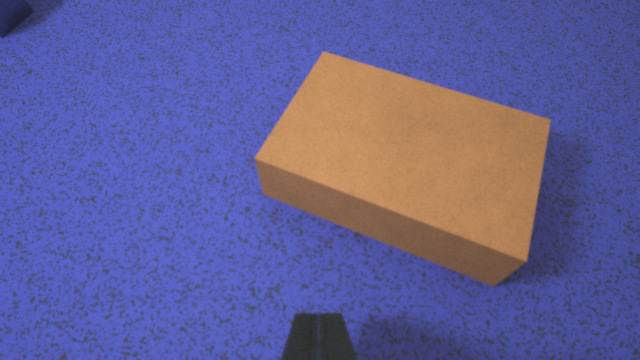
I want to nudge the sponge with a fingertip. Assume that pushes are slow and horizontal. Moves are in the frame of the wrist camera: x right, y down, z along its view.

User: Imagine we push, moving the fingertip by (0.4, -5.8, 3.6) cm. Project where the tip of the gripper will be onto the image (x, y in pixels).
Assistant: (328, 163)

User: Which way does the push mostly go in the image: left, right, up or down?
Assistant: up

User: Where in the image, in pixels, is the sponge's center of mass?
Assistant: (401, 158)

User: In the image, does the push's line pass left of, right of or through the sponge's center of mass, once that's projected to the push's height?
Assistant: Left of it

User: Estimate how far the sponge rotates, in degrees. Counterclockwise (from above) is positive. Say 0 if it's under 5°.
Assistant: -21
